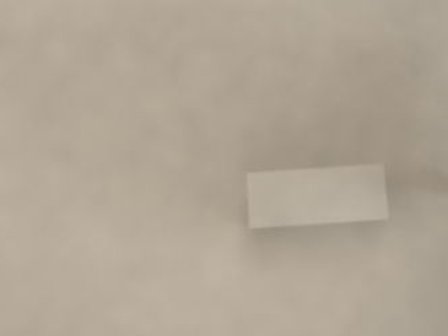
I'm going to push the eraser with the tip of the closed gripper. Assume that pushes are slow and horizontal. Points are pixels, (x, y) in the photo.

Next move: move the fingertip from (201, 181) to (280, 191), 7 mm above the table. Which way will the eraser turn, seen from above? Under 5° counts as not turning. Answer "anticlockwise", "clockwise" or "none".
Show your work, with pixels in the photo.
In the photo, it goes mostly right.
The center of mass is at (316, 196).
The push's line passes through the center of mass.
Pushing right, through the center of mass, slides it with almost no turn.
Answer: none
